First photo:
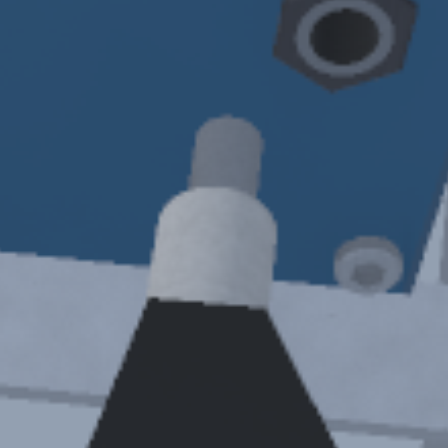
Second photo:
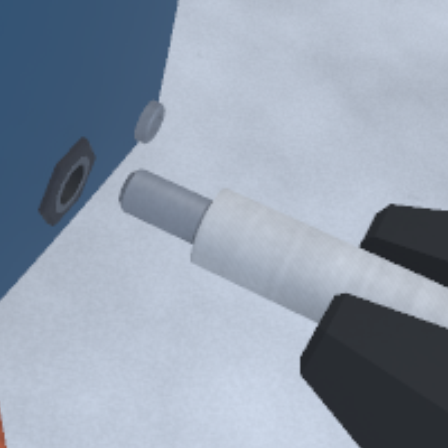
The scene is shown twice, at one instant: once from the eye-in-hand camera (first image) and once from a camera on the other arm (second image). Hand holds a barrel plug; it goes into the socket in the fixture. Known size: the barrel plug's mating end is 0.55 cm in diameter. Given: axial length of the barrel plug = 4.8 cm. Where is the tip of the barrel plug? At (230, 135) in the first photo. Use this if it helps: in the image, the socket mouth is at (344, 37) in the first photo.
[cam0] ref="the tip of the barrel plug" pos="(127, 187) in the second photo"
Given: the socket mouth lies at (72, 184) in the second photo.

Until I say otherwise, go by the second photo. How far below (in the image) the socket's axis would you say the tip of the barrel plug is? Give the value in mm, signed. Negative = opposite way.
-2.8
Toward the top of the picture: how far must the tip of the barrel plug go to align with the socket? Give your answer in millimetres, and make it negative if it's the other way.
-2.8
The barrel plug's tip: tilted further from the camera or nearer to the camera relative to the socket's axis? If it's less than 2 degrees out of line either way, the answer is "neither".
further
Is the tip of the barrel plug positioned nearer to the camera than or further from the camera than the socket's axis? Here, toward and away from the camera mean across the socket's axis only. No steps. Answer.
nearer
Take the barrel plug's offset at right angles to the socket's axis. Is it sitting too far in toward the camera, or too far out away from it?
Too far in toward the camera
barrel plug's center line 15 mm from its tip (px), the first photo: (212, 267)
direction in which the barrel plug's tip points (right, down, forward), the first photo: [0.12, -0.79, 0.60]
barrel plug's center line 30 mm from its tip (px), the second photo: (359, 295)
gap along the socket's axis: 9.1 mm
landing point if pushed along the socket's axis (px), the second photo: (62, 154)
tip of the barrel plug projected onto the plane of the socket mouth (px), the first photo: (232, 63)
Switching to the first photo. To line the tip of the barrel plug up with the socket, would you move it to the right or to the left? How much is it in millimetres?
right, 9.4 mm
